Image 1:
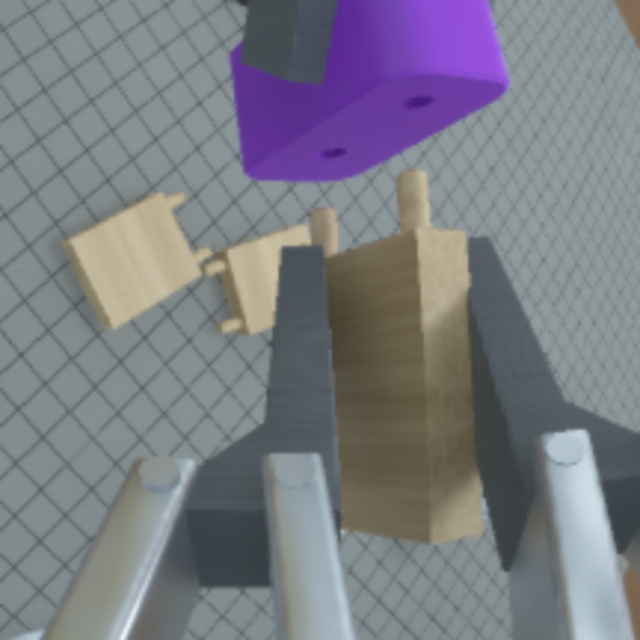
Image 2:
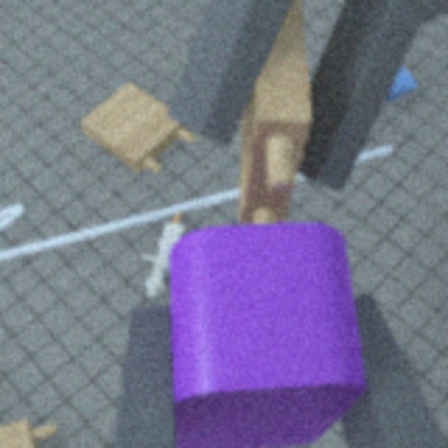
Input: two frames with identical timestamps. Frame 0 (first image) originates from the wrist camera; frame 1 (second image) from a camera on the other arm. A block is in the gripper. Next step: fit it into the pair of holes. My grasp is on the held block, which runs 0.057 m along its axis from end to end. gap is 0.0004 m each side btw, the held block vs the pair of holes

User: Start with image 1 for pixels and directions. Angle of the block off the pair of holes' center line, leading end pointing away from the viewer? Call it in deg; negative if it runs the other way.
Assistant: 1

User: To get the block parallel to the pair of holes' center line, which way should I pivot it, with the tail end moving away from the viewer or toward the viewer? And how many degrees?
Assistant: away, 1 degree

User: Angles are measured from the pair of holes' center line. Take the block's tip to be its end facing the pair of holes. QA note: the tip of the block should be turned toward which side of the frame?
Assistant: Left

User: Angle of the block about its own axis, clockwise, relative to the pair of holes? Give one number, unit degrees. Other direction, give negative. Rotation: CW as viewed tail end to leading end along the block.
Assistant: -1

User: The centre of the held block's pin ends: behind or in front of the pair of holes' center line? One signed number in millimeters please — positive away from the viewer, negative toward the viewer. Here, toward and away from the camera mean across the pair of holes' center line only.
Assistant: -2

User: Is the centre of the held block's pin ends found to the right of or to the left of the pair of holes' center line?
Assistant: left

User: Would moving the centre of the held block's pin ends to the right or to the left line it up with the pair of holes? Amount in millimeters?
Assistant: right, 3 mm

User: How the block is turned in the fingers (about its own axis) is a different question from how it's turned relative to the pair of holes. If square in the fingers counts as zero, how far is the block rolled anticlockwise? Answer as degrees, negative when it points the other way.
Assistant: -31
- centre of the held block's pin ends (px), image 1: (363, 192)
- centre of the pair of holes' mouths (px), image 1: (371, 129)
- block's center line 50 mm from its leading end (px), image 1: (376, 488)
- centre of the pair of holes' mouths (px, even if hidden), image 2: (258, 281)
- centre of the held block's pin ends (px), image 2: (272, 225)
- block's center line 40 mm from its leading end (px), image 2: (268, 64)
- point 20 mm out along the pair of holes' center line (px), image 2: (249, 184)
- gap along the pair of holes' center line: 11 mm
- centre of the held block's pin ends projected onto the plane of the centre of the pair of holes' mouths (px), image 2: (278, 281)
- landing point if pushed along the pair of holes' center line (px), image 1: (353, 129)
